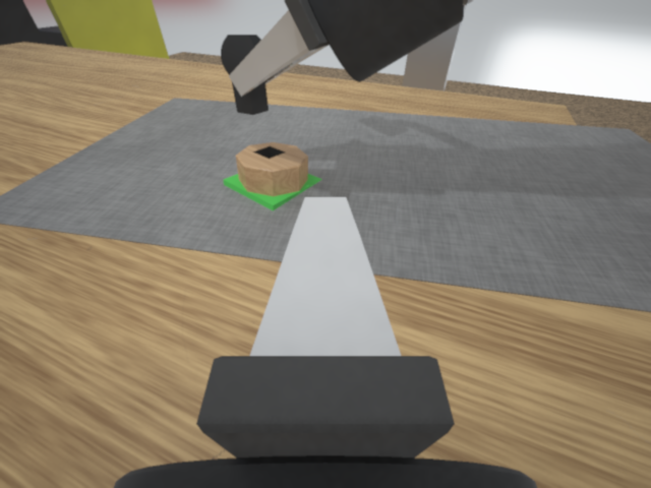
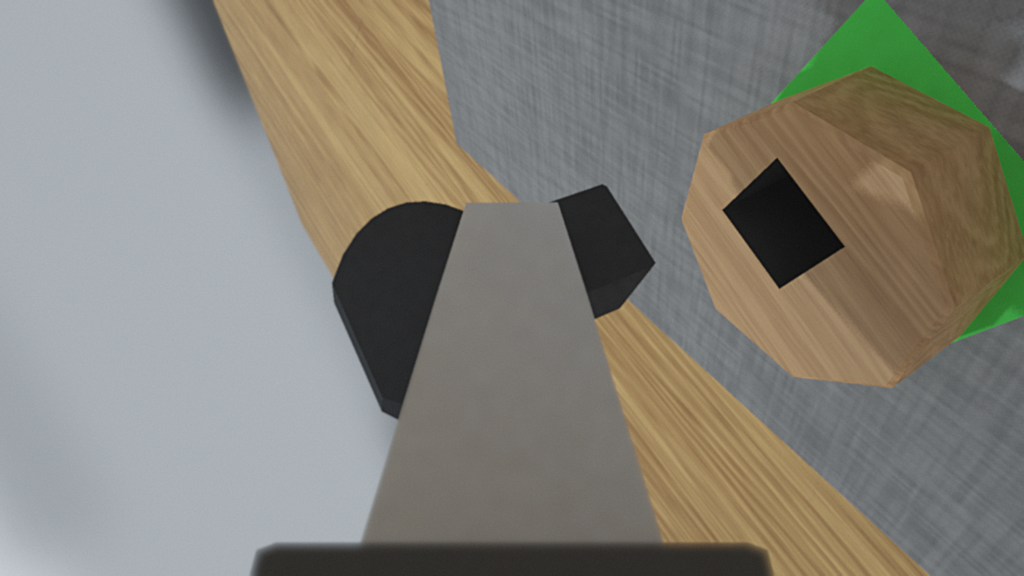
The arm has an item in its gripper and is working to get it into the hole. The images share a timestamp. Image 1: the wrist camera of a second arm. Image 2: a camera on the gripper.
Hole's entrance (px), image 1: (269, 152)
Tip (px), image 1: (253, 111)
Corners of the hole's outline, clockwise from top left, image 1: (252, 152), (269, 145), (286, 152), (268, 158)
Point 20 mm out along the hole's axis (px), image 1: (267, 122)
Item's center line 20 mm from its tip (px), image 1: (247, 76)
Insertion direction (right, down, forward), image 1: [-0.06, 0.77, 0.63]
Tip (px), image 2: (615, 247)
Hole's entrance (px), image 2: (778, 226)
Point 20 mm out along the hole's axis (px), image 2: (685, 278)
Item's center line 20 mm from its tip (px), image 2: (499, 292)
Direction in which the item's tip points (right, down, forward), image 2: [0.87, -0.34, 0.36]
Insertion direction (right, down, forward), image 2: [0.83, -0.41, 0.38]
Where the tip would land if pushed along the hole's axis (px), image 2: (732, 188)
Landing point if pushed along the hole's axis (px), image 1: (256, 149)
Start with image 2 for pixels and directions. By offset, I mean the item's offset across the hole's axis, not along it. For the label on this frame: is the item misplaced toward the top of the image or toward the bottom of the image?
Top
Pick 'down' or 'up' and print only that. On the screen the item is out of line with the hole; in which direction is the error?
up
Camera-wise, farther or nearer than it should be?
Farther
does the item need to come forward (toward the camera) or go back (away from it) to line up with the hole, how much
forward, 4.7 mm
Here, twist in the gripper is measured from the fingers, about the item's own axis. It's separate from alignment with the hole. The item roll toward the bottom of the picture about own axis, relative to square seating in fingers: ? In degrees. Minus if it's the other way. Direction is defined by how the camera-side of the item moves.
20
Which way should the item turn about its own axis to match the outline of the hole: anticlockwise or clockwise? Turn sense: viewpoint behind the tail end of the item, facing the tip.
Clockwise
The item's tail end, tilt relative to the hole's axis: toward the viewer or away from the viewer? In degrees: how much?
1° away
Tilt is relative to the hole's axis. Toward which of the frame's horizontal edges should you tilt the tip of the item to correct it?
Toward the top edge
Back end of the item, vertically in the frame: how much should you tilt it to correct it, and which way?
5°, down
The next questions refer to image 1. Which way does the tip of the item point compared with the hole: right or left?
Right
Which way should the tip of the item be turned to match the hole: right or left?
Left
